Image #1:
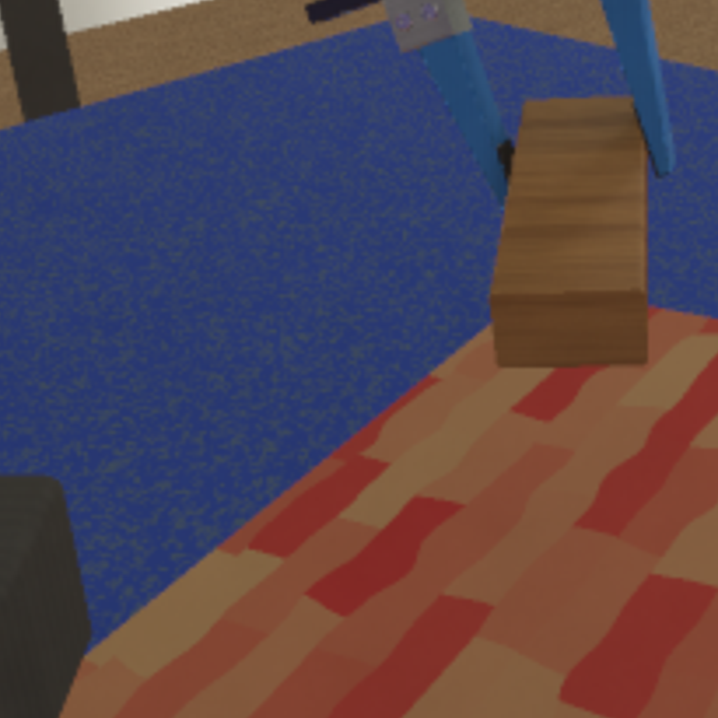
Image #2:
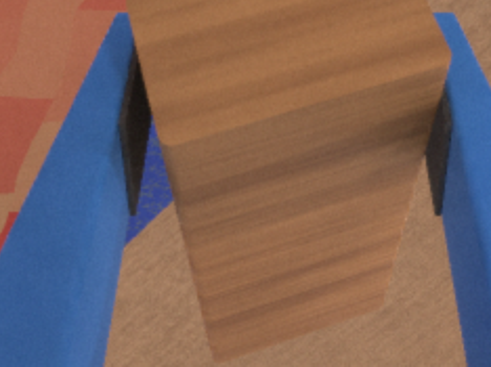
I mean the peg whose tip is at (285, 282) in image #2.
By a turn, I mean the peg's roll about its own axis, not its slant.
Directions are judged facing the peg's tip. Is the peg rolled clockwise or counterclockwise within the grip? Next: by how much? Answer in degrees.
Clockwise, 17 degrees
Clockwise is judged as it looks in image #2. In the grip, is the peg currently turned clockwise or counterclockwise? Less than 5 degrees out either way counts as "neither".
Counterclockwise
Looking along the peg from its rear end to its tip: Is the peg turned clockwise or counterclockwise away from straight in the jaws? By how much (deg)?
Counterclockwise, 17 degrees
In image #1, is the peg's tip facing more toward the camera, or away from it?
Toward
